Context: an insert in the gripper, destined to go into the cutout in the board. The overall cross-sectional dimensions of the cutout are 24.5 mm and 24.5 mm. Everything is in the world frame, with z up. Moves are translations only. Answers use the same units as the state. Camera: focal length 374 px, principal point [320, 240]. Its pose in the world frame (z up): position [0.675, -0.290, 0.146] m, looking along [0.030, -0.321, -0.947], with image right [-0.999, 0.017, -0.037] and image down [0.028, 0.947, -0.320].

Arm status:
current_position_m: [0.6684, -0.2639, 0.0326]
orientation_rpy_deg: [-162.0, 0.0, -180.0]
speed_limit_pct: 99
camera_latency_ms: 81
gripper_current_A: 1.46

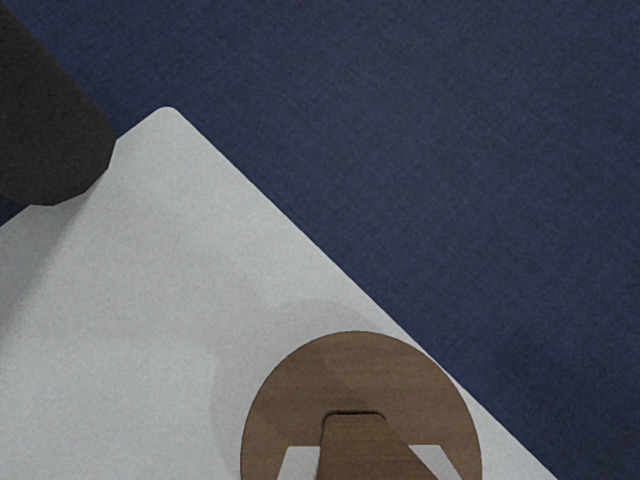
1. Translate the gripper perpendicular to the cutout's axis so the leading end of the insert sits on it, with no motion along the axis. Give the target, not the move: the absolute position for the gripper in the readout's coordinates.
[0.6685, -0.2630, 0.0326]
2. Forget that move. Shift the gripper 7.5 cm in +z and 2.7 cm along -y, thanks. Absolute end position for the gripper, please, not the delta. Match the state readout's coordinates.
[0.6684, -0.2909, 0.1076]
